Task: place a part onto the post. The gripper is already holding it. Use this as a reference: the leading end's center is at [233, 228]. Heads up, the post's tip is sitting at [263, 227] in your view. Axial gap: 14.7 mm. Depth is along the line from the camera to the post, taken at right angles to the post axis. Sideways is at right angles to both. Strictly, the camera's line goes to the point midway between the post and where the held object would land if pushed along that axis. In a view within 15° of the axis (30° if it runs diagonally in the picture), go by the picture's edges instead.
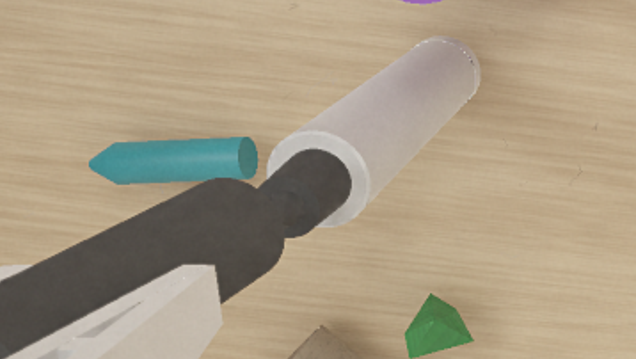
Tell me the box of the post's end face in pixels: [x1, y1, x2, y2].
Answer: [251, 217, 274, 238]

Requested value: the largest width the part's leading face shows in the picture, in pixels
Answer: 112 px

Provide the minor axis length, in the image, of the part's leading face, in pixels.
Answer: 93 px

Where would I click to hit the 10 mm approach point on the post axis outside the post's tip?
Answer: [237, 249]

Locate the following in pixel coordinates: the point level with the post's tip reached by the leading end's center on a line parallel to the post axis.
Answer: [272, 197]

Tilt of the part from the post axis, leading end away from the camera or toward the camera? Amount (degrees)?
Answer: toward, 5°

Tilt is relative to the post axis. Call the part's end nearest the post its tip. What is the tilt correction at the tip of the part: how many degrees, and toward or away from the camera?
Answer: 5° away from the camera

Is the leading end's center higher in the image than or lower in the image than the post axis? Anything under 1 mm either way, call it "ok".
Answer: higher

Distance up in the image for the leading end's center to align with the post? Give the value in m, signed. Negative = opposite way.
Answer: -0.0028

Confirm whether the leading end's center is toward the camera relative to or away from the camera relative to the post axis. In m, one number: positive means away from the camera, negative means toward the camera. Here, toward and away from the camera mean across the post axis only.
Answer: -0.0052

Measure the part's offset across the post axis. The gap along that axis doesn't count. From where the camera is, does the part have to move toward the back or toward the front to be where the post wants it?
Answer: back

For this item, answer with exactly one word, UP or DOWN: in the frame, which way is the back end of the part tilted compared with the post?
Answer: UP

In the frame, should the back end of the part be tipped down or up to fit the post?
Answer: down

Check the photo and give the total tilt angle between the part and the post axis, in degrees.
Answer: 7°
